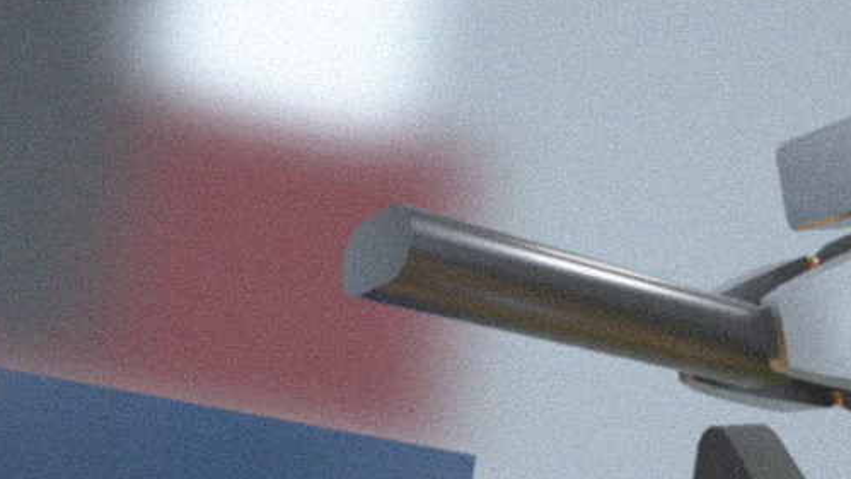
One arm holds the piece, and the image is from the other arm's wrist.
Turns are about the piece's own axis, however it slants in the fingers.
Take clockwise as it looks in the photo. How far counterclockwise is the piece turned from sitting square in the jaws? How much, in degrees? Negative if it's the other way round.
5
